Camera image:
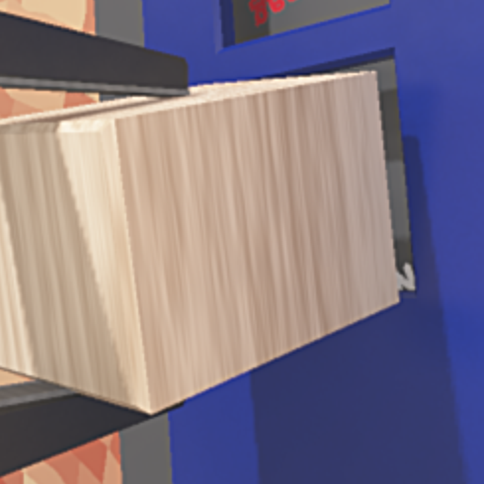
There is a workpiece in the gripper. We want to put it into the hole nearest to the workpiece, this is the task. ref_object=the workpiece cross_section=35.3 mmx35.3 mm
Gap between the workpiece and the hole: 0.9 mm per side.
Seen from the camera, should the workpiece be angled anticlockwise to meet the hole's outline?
Yes

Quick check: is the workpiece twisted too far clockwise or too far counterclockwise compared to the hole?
clockwise

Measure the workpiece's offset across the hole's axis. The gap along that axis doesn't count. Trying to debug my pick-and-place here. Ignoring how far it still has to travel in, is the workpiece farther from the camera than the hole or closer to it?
Closer

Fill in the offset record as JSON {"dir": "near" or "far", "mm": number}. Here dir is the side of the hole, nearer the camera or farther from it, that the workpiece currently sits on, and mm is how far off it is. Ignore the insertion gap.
{"dir": "near", "mm": 2.3}

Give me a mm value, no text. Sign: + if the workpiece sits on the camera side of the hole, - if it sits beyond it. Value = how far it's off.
2.3

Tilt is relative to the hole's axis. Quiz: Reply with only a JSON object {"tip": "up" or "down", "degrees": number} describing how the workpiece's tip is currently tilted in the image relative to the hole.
{"tip": "up", "degrees": 10}

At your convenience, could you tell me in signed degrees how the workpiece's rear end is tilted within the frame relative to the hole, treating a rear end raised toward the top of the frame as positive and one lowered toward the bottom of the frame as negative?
-10°
